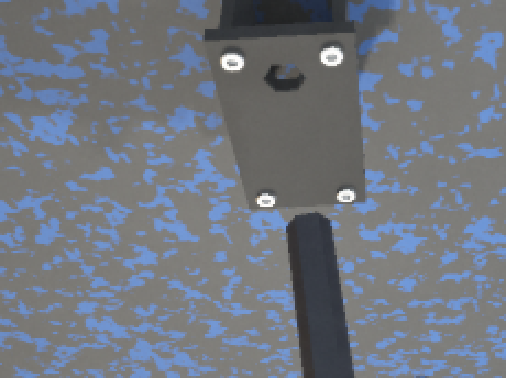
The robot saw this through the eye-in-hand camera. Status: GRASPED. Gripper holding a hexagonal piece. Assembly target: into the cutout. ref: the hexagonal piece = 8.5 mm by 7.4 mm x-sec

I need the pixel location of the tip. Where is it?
[308, 222]
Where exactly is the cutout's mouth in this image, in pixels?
[284, 78]
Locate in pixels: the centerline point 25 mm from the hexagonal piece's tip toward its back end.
[325, 351]
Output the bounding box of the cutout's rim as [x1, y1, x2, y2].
[265, 65, 303, 91]
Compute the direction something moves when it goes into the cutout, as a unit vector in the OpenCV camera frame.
[-0.04, -0.76, 0.65]
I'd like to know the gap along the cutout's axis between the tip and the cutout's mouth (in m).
0.044 m
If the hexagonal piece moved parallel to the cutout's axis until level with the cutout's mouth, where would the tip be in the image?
[310, 62]
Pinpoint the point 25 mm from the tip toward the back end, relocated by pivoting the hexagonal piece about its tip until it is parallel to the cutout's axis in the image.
[306, 345]
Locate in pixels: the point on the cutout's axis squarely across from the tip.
[277, 237]
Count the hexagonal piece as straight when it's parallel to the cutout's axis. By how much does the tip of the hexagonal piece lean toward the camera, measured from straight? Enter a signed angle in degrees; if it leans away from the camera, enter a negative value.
7.0°
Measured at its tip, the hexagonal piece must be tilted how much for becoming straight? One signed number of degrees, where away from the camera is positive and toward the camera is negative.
+7.0°
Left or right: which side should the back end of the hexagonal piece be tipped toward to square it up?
Left
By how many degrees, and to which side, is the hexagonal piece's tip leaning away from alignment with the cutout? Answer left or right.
7.7 degrees, left
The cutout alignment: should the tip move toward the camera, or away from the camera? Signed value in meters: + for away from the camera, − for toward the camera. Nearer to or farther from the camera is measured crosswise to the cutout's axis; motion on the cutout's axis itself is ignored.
+0.005
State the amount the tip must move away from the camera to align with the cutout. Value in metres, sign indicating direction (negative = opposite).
+0.005
